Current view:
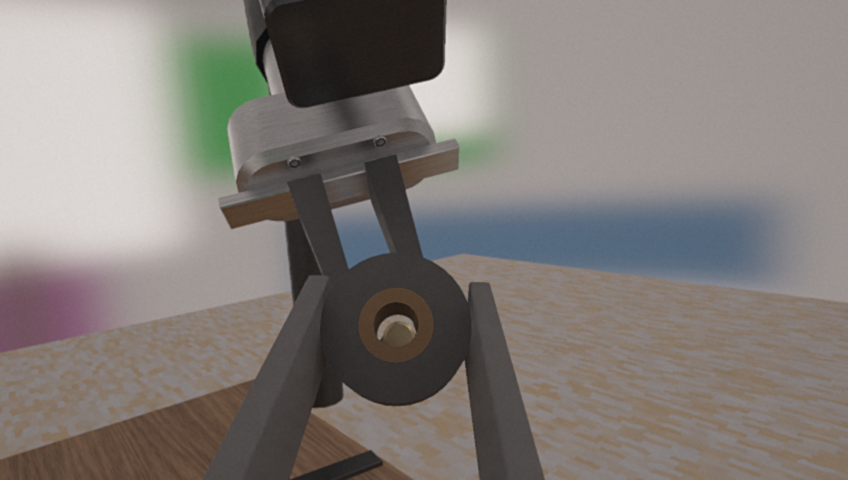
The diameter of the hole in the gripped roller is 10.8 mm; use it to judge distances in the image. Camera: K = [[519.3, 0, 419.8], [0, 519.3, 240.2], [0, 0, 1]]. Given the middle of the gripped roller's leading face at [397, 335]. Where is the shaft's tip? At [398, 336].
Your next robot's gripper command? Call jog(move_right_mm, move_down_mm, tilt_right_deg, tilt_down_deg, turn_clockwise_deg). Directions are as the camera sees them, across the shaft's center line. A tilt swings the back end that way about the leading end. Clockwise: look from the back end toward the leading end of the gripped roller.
jog(0.3, 0.2, 1, 2, 0)
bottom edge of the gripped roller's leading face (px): [396, 406]
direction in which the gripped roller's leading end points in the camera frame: [-0.02, 0.35, 0.94]
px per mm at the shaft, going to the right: 3.7
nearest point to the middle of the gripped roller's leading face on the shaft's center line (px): [398, 335]
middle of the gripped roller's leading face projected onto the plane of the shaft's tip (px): [397, 336]
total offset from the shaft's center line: 0.4 mm
